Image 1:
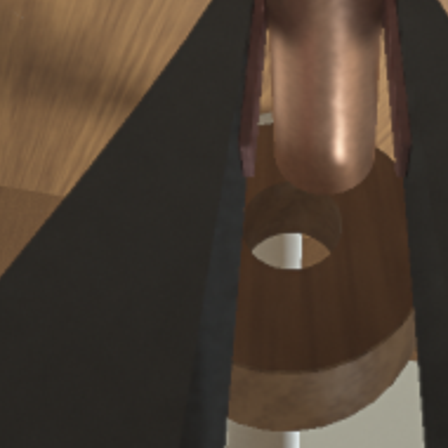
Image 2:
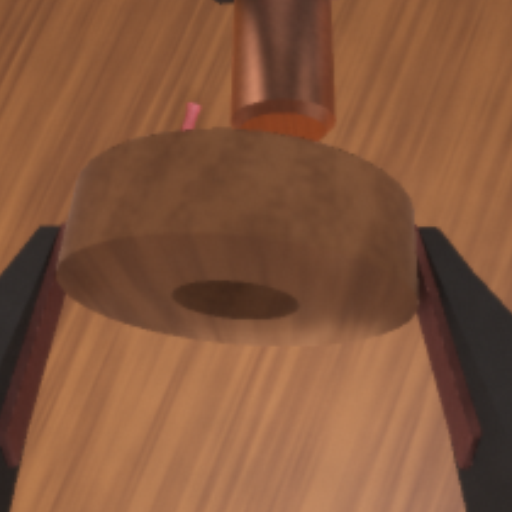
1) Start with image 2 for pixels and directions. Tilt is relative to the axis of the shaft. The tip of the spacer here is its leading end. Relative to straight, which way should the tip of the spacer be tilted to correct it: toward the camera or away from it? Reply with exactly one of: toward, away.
toward
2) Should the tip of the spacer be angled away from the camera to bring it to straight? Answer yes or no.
no
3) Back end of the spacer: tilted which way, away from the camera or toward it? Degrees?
Toward the camera, 6°
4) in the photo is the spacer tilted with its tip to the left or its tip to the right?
right
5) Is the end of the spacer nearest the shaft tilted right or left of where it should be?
right
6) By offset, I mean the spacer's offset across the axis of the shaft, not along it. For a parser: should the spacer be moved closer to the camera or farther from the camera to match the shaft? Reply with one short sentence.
It should be moved farther from the camera.
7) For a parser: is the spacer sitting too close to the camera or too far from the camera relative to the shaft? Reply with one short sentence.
It is too close to the camera.
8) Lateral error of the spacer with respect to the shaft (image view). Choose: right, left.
Left
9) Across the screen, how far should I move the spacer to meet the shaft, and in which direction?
6 mm to the right
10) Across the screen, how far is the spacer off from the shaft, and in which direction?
6 mm to the left
